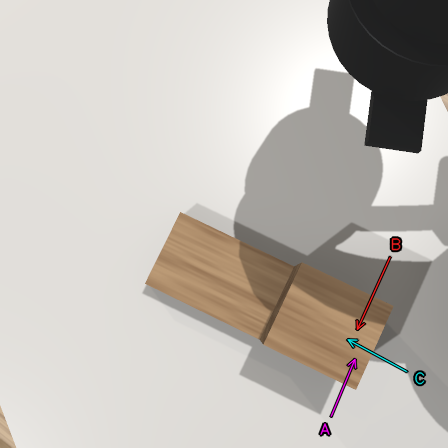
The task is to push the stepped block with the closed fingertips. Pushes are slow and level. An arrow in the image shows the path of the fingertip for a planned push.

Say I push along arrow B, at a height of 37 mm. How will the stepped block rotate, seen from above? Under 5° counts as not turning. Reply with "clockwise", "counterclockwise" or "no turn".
clockwise
